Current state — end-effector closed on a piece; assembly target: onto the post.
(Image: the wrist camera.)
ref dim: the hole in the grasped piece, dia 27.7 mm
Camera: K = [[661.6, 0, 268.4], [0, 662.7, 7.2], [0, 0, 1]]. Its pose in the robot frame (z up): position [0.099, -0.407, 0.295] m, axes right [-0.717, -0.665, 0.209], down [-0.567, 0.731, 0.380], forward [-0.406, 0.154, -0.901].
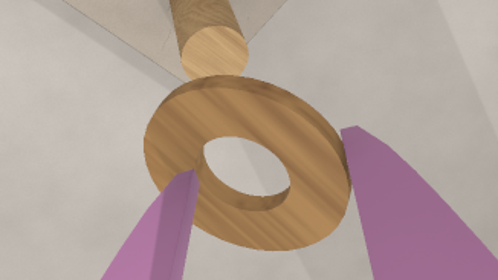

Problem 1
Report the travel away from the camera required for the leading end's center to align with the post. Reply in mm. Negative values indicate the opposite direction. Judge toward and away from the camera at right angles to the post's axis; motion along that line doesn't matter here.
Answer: -5.8
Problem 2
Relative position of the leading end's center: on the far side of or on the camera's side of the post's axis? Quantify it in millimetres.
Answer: far side, 5.8 mm
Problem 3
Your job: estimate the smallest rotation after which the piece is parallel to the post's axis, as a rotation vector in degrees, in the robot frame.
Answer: [25, -15, 0]
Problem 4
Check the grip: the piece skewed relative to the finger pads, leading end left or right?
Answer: right
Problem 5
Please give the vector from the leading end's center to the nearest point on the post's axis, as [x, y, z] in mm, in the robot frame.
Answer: [5.2, -2.8, 0.0]
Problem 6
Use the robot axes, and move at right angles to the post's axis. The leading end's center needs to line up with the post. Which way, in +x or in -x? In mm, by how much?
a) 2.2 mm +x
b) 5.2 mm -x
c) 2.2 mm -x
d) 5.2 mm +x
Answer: d
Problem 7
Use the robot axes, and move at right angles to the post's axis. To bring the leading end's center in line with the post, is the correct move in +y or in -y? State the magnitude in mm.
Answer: -y, 2.8 mm
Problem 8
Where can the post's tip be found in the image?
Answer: x=215, y=56
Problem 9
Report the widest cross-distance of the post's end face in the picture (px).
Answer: 68 px
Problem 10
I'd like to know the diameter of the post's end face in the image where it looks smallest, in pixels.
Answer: 60 px
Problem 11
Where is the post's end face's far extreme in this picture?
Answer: x=223, y=85
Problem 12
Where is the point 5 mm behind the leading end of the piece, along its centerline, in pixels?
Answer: x=243, y=172
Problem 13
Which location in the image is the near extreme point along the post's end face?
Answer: x=206, y=27
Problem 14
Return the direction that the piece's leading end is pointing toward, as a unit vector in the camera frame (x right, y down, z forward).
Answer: [0.28, -0.50, 0.82]
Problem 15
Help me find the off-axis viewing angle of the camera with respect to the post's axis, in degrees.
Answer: 28 degrees
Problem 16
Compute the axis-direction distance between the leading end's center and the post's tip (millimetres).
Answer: 55.7 mm
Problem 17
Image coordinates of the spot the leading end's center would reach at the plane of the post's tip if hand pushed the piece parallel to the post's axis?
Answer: x=220, y=70
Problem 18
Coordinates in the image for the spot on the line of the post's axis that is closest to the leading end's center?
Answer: x=242, y=145
